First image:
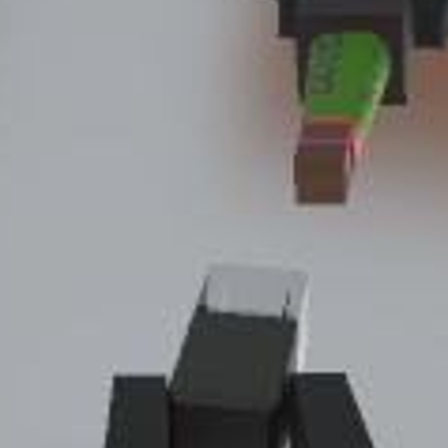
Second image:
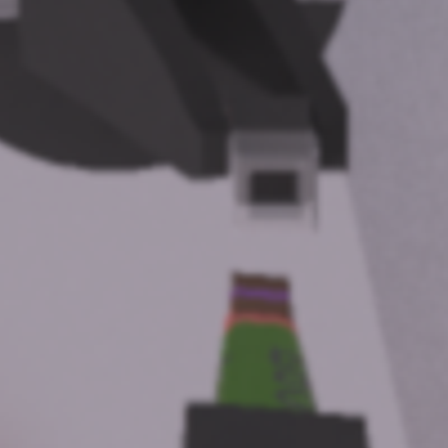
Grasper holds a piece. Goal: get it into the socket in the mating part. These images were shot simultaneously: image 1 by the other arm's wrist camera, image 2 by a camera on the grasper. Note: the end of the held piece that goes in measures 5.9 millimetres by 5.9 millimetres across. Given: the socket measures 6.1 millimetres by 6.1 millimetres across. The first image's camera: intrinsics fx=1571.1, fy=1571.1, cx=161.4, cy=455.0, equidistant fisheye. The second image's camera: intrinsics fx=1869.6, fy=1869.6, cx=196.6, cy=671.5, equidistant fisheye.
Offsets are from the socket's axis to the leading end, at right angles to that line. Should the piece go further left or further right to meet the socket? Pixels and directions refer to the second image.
right
